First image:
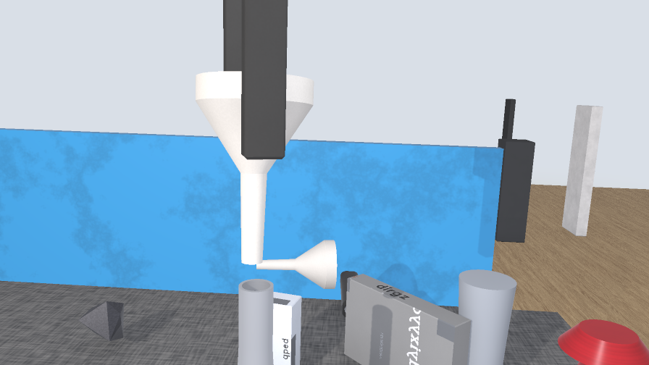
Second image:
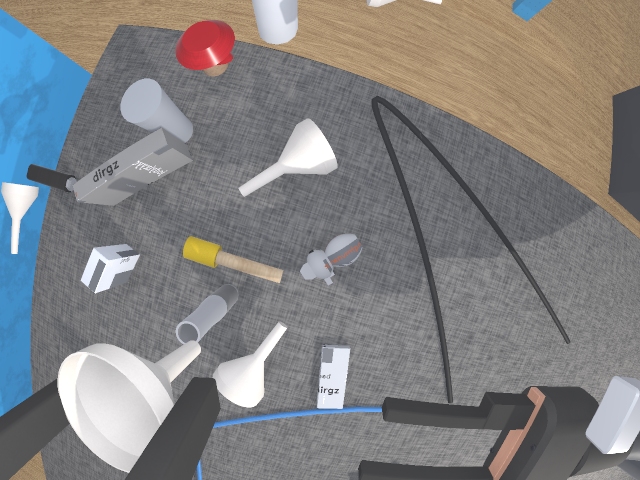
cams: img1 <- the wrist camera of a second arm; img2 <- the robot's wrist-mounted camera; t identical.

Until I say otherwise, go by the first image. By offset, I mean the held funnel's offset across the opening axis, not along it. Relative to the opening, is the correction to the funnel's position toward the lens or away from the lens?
Away from the lens
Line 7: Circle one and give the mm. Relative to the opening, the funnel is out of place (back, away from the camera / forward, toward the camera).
Forward, toward the camera, 8.5 mm
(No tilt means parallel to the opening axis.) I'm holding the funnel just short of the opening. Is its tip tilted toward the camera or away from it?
Toward the camera.
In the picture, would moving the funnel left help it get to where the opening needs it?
No
